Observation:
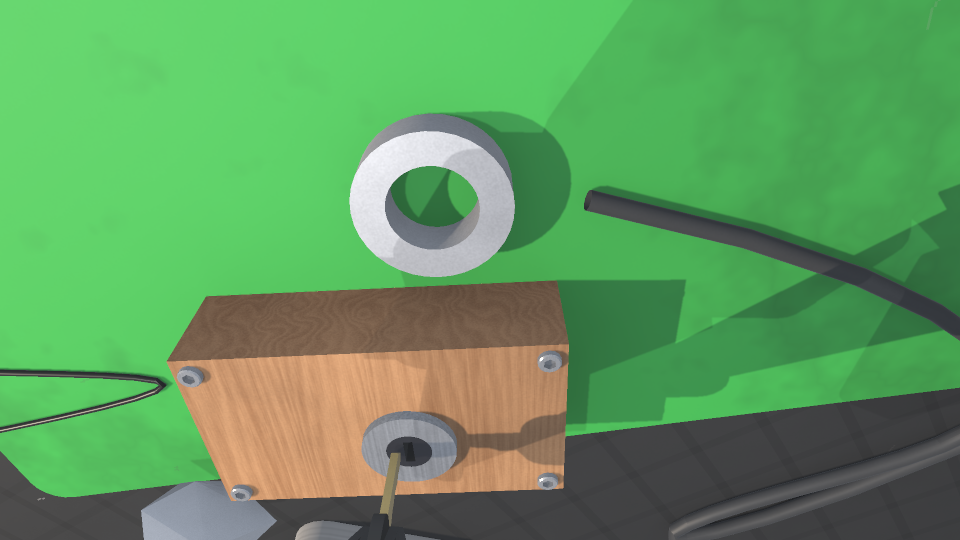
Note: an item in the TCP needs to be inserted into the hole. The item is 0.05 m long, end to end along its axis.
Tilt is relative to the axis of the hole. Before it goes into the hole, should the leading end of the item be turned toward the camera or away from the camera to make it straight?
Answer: toward

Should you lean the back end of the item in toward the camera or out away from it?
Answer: away

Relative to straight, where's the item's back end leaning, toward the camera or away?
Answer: It's leaning toward the camera.

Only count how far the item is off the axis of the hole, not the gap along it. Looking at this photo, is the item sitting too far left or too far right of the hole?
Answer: It's sitting too far left.

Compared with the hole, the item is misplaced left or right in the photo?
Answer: Left

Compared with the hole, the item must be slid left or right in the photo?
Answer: Right

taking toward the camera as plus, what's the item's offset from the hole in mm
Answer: -0.8 mm

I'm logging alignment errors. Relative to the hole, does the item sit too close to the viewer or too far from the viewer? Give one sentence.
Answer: It sits too far from the viewer.

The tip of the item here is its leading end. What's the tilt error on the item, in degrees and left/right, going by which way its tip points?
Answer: 2° right

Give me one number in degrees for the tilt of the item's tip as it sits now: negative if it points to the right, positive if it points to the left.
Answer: -2°

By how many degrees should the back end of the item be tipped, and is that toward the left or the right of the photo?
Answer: 2°, toward the right.
